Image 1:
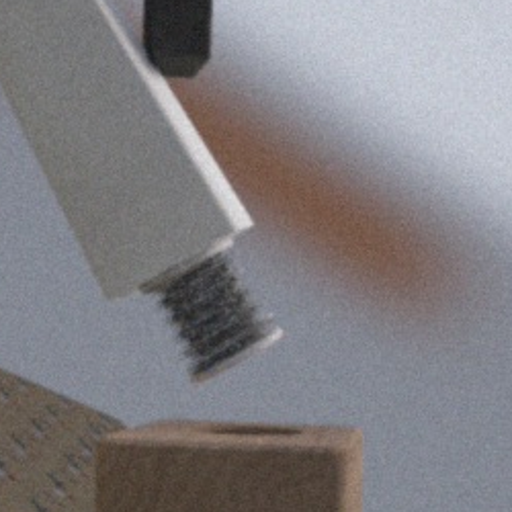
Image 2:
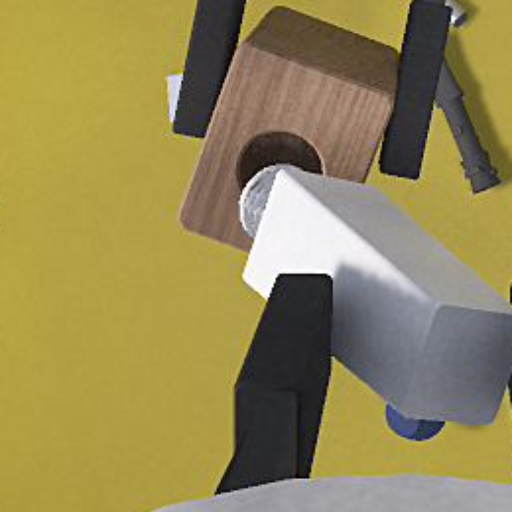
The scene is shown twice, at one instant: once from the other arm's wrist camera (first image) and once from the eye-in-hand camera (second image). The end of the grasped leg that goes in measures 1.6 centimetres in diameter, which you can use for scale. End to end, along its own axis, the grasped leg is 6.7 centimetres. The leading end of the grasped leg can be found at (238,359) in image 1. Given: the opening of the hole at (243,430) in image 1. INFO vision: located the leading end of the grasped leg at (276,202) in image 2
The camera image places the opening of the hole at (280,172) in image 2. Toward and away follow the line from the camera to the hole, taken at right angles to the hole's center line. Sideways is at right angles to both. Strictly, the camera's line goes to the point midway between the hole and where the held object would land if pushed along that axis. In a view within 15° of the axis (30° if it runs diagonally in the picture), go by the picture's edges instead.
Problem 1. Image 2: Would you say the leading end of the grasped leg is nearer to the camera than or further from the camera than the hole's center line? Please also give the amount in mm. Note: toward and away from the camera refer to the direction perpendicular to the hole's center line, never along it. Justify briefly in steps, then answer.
Image 2: tip at (276,202), hole at (280,172)
Image 1: tip at (238,359), hole at (243,430)
Let g be the gap along the axis, d the offset away from image 2's camera, and s the offset to the right in image 2
s ≈ 1.5 mm
In image 2 it looks 5.4 mm out along the axis: 0.33 g + 0.94 d - 0.01 s = 5.4
In image 1 it looks 10.3 mm out along the axis: 1.0 g + 0.07 d + 0.01 s = 10.3
Solving: g = 10.1 mm, d = 2.2 mm
Answer: further, 2.2 mm
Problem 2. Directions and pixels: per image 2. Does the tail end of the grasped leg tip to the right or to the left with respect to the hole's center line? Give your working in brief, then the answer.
Tip at (276,202)
50 mm back along its center line: (406,314)
If it were straight, that would be at (229,315)
The difference has a component of 164.9 px to the right
At about 6.71 px/mm, that's 164.9 / 6.71 = 24.6 mm
Its tail end leans asin(24.6 / 50) = 29° that way, so its tip points to the left
Answer: right
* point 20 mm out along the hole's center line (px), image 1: (247,291)
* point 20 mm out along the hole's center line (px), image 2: (265,206)
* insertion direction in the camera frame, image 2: [0.02, -0.19, 0.98]
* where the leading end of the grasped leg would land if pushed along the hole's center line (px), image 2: (283,185)
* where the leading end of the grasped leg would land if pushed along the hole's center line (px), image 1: (236,428)
